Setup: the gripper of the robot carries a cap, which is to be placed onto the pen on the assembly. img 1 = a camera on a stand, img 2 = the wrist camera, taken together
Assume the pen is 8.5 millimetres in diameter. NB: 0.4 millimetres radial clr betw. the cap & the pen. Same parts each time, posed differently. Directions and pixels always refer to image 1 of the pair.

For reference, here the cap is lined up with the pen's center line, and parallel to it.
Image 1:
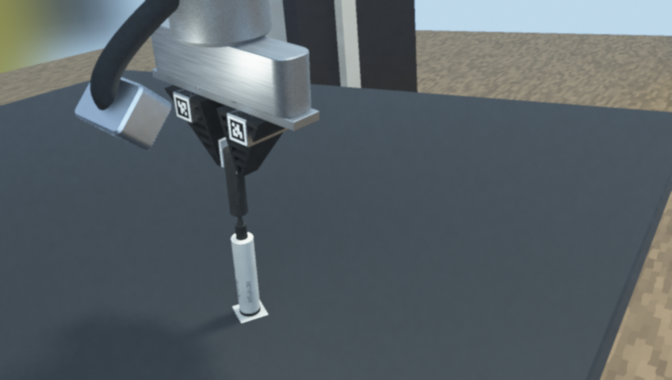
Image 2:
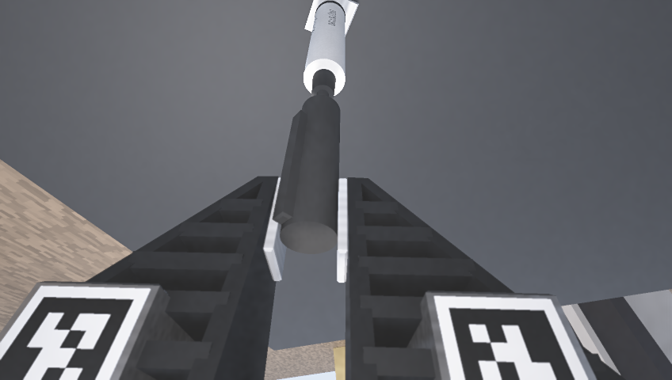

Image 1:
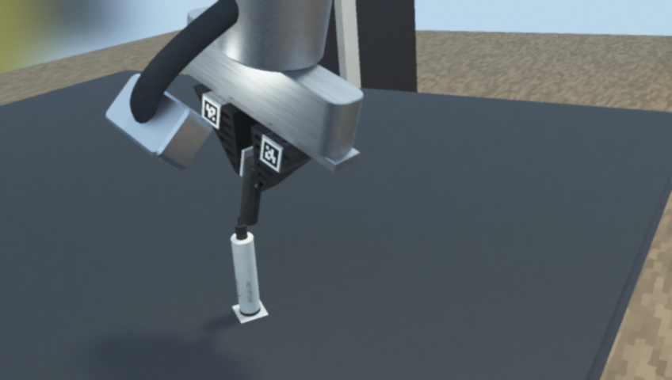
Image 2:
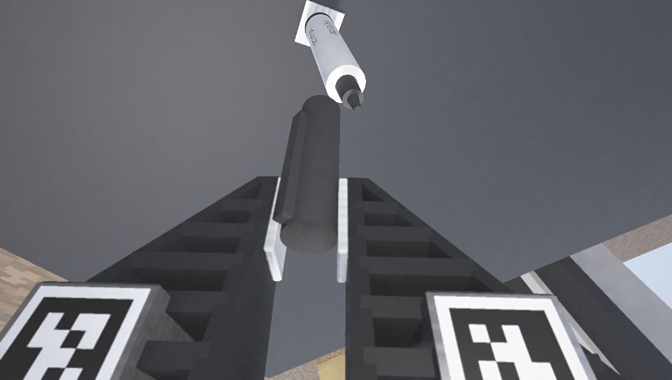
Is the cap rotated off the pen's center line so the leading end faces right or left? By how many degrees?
9° left
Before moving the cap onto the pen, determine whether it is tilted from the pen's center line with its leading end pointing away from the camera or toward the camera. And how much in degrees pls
9° away
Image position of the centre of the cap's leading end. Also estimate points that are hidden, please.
(248, 219)
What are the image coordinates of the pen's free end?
(239, 215)

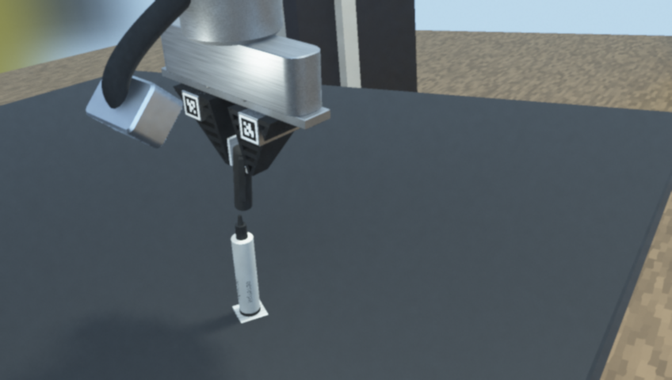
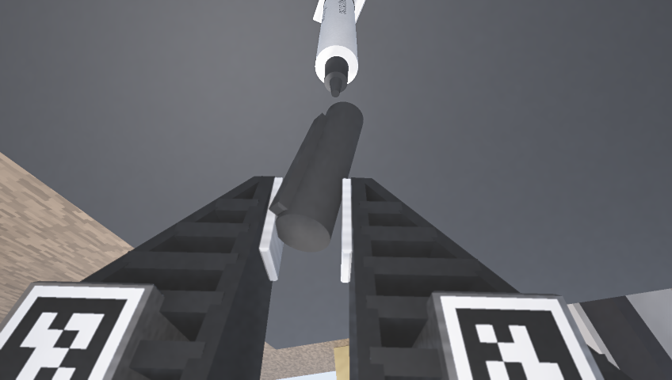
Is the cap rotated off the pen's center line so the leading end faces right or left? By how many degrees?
3° left
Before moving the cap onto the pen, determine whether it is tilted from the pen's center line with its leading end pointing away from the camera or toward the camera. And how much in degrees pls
11° away
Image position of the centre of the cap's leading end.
(243, 205)
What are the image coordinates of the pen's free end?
(239, 215)

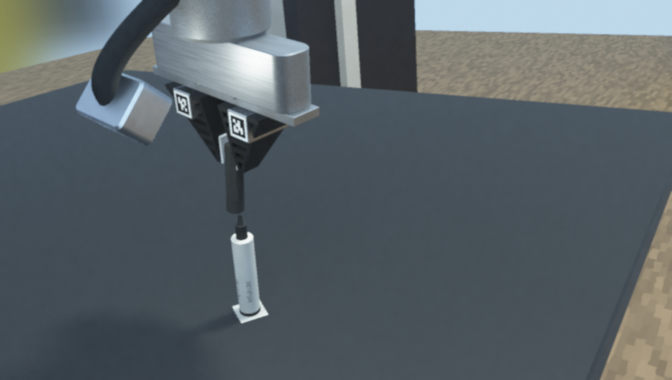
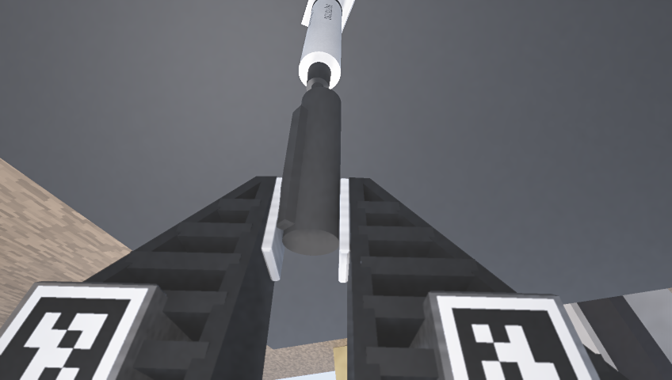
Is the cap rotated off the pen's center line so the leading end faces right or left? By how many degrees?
4° left
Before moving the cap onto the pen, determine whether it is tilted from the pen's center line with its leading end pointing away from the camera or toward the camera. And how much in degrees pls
3° toward
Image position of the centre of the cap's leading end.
(235, 209)
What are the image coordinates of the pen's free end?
(239, 215)

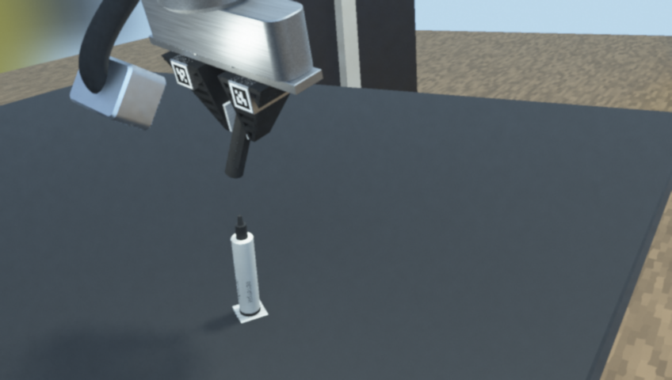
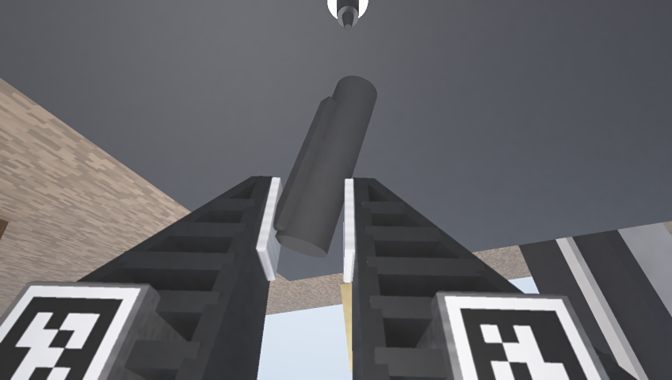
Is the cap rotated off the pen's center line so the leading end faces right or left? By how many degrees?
14° left
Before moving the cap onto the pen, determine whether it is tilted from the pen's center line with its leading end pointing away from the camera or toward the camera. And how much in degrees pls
9° away
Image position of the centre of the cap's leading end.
(234, 173)
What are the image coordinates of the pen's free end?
(239, 215)
